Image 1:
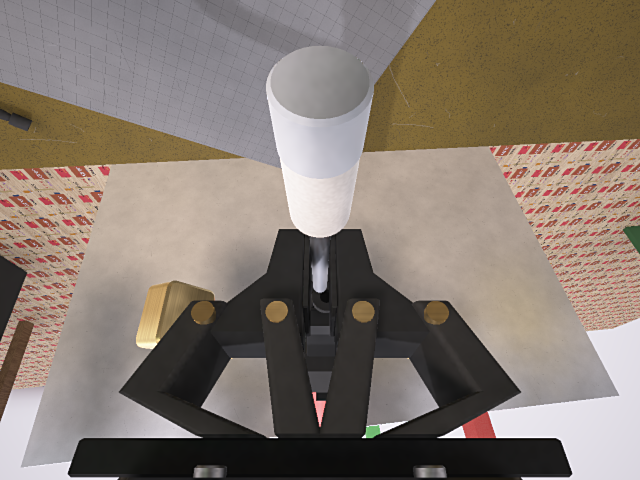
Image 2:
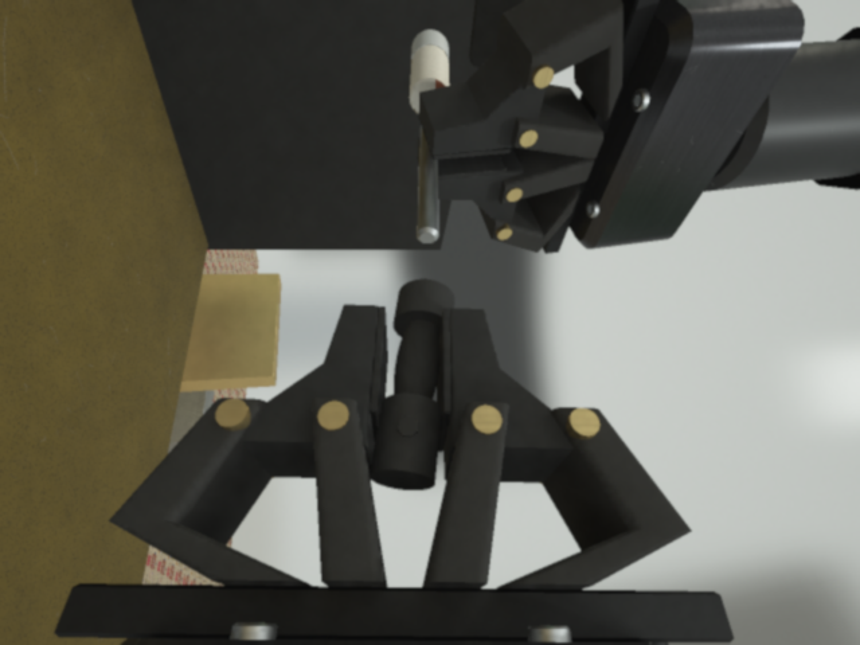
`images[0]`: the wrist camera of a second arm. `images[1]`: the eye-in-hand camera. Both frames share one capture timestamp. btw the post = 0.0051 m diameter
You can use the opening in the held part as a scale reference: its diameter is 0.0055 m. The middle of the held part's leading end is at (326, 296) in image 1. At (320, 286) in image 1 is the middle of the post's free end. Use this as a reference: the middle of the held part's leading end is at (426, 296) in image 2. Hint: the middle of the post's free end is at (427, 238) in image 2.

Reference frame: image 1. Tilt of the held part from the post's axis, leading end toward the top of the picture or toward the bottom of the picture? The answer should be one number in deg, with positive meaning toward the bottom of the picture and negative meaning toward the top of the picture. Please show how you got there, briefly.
Leading end at (326, 296)
30 mm back along its center line: (324, 304)
If it were straight, that would be at (325, 310)
The difference has a component of 5.6 px toward the top of the picture
At about 2.03 px/mm, that's 5.6 / 2.03 = 2.8 mm
Its tail end leans asin(2.8 / 30) = 5° that way, so its leading end points toward the bottom of the picture
Answer: 5
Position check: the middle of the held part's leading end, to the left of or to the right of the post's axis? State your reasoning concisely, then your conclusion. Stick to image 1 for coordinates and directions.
Leading end at (326, 296), post at (320, 286)
Gap along the axis ≈ 15.1 mm
Pushed straight on, it lands at (327, 286)
Its miss has a component of 7.2 px to the right
Scale that way ≈ 2.72 px/mm
Offset = 7.2 / 2.72 = 2.6 mm
Answer: right
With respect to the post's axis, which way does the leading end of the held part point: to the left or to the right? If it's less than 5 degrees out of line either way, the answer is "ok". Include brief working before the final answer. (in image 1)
Leading end at (326, 296)
30 mm back along its center line: (324, 304)
If it were straight, that would be at (325, 310)
The difference has a component of 0.4 px to the left
At about 2.03 px/mm, that's 0.4 / 2.03 = 0.2 mm
Its tail end leans asin(0.2 / 30) = 0° that way
Answer: ok
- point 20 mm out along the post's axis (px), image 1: (320, 298)
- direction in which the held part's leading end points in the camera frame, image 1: [0.01, -0.30, -0.95]
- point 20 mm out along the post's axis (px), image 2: (426, 307)
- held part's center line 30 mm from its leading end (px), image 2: (409, 429)
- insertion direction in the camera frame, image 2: [0.01, -0.82, 0.57]
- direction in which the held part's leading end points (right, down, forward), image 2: [0.10, -0.81, 0.58]
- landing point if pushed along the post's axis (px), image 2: (427, 246)
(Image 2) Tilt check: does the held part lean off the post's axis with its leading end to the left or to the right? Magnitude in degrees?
right, 5 degrees
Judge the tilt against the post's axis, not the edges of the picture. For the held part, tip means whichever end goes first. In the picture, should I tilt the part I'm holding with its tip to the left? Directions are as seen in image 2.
Yes
